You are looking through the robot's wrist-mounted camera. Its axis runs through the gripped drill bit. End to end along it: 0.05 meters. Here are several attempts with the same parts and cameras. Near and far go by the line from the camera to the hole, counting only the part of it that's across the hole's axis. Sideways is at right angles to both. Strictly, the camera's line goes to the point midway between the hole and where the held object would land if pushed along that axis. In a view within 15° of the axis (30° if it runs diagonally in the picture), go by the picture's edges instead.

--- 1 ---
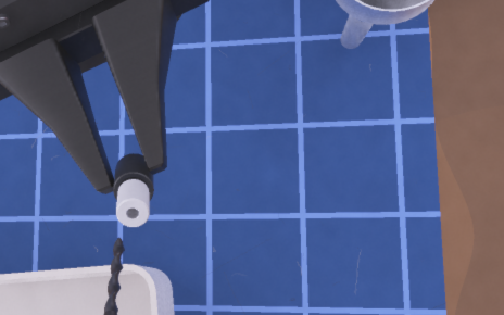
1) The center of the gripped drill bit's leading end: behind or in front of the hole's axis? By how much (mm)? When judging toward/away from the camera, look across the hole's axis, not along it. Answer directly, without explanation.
2 mm behind
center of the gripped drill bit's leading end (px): (120, 242)

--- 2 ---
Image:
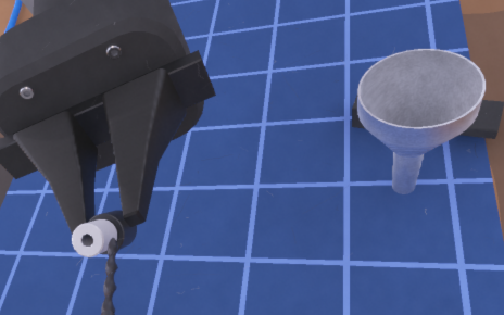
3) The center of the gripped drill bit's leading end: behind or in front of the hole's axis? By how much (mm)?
8 mm in front
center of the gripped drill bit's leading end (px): (113, 242)

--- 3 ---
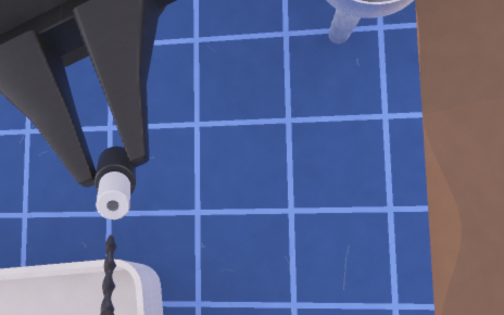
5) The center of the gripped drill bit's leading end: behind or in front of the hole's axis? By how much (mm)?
3 mm behind
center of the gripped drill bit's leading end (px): (111, 239)

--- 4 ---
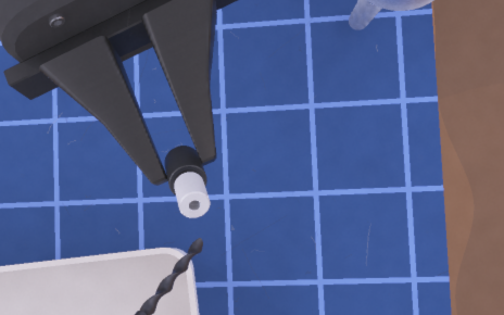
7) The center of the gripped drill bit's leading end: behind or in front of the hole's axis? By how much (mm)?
6 mm in front
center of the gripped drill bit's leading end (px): (200, 242)

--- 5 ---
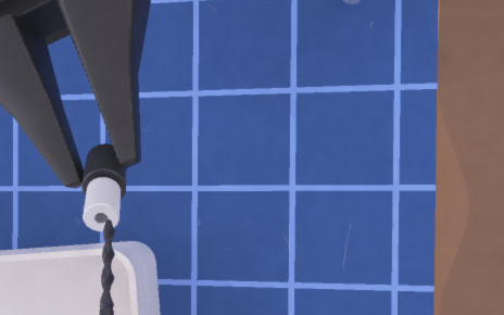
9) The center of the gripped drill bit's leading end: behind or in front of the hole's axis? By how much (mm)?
1 mm in front
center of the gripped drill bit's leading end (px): (109, 223)

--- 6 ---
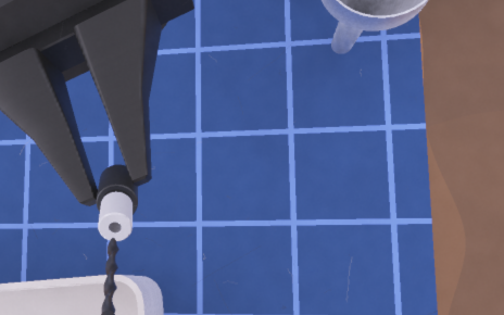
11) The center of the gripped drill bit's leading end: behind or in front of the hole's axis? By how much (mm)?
0 mm
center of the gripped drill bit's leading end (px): (113, 242)

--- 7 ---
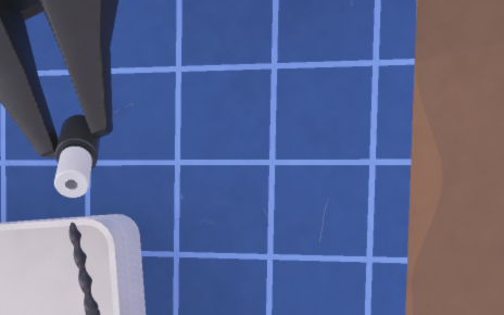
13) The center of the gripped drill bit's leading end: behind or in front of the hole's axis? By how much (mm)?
2 mm behind
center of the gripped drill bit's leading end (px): (73, 226)

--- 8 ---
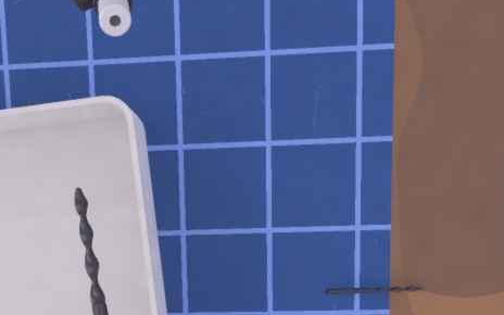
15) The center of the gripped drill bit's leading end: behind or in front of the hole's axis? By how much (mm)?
16 mm behind
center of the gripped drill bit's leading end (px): (78, 190)
